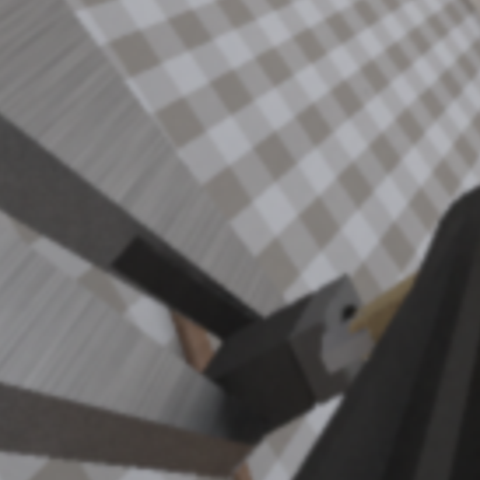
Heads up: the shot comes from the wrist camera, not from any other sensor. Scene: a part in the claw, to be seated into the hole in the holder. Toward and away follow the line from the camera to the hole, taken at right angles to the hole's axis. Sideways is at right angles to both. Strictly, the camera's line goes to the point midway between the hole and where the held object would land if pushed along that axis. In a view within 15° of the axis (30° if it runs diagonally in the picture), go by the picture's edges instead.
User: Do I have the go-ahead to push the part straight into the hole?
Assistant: No. Move the part 1.6 mm toward the top of the picture and 7.2 mm to the far side. Then slide it straight in.

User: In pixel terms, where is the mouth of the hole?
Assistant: (351, 327)

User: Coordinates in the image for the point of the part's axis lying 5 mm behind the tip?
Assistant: (361, 334)

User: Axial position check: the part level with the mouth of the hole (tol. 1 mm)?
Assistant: yes

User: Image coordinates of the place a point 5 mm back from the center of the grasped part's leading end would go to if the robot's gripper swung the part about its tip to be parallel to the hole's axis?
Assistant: (361, 334)

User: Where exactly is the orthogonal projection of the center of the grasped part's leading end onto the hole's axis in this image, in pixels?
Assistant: (355, 325)

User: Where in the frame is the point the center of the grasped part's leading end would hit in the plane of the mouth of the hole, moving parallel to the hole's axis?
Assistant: (327, 352)

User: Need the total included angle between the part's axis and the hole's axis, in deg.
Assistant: 0 degrees
